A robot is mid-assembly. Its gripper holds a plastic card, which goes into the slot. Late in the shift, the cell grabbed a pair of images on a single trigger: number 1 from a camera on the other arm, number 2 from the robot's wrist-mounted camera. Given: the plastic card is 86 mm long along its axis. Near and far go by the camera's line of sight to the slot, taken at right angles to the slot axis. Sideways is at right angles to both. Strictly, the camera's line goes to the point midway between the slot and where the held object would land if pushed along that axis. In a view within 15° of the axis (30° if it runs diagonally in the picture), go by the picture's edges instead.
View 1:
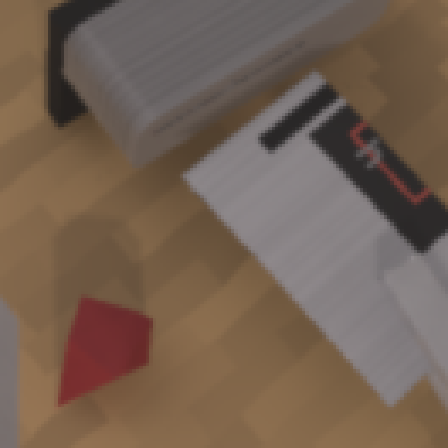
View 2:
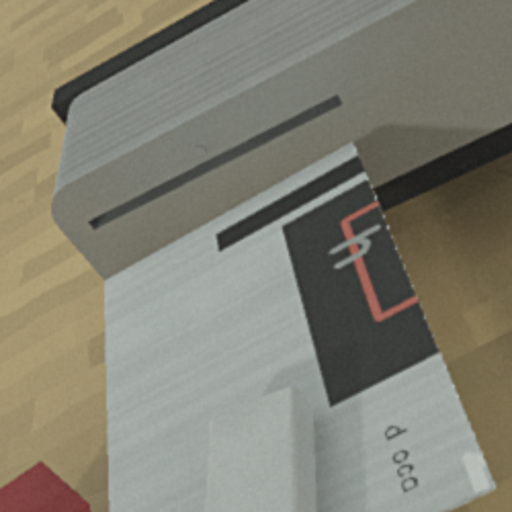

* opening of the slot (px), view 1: [230, 86]
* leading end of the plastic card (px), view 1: [250, 121]
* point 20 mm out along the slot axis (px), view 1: [273, 140]
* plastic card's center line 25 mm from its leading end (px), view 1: [310, 184]
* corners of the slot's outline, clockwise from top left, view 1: [153, 132], [305, 40], [303, 44], [152, 136]
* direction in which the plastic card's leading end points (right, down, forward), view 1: [-0.64, -0.74, 0.23]
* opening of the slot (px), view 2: [210, 165]
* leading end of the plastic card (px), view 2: [225, 214]
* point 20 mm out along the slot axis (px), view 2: [211, 226]
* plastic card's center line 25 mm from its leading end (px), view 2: [240, 292]
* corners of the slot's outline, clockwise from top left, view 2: [87, 221], [337, 94], [342, 104], [94, 229]
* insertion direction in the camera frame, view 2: [-0.05, -0.67, 0.74]
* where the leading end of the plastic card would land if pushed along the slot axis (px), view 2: [224, 183]
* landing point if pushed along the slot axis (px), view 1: [228, 94]
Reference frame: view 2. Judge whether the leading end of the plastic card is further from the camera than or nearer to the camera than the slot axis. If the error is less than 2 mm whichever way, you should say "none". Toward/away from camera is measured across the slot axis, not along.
further
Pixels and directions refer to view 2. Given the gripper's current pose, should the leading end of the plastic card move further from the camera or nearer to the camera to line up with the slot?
nearer
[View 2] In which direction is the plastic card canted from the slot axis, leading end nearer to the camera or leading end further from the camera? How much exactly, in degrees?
4° further
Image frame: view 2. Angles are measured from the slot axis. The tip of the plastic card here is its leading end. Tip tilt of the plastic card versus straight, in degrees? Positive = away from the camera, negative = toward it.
+4°
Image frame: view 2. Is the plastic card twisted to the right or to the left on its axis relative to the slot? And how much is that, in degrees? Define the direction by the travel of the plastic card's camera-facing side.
0°
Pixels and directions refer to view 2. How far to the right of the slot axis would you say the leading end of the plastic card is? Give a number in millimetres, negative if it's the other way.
+2.7
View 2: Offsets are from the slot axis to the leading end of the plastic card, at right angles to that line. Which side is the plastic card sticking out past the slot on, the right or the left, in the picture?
right
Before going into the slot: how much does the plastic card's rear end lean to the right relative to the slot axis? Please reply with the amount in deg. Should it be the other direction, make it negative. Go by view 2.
+5
